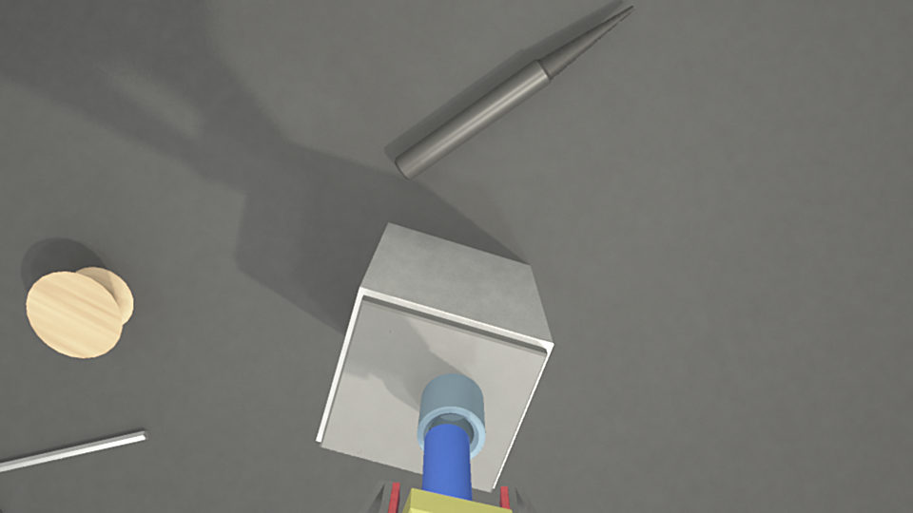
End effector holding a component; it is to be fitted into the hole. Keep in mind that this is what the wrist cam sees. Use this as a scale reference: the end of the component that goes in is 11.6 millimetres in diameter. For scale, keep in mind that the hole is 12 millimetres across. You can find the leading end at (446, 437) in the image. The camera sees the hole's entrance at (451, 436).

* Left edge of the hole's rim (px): (428, 435)
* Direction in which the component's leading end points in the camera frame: [-0.02, -0.42, 0.91]
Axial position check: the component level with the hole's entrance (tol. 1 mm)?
Yes
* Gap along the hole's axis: 1 mm
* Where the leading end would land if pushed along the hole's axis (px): (446, 436)
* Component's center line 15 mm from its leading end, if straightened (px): (444, 476)
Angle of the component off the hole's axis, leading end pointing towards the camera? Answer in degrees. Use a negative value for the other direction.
5.6
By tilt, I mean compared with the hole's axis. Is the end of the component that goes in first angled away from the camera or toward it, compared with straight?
toward
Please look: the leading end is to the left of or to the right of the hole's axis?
Left
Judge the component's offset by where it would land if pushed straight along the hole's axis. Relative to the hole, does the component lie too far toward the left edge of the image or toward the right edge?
It lies too far toward the left edge.
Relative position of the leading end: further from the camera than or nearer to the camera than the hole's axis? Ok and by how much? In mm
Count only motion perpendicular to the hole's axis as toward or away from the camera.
0 mm
